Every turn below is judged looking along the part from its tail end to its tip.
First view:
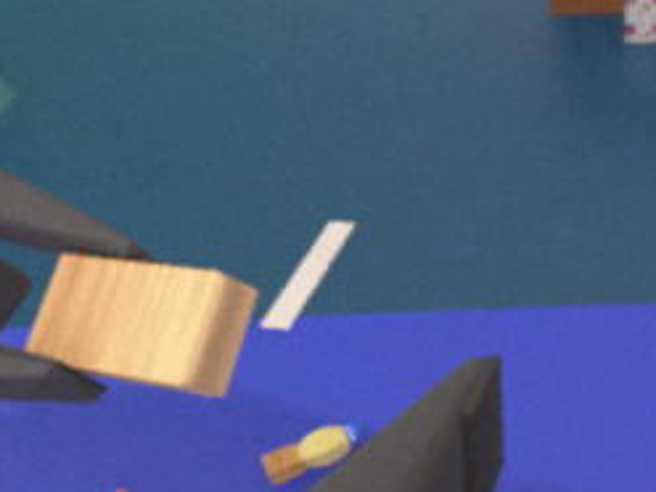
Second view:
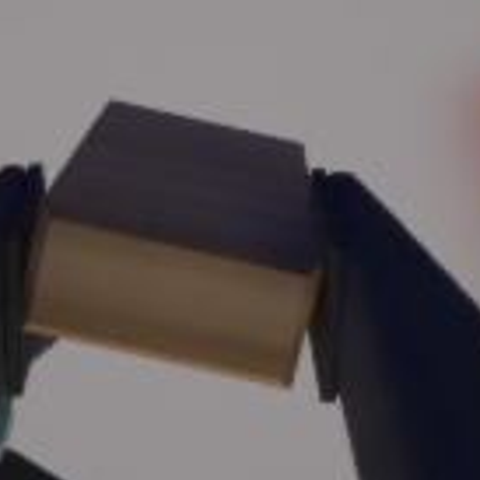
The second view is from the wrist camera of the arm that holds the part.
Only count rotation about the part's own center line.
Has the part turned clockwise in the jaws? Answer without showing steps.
yes

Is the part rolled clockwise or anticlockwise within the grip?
clockwise
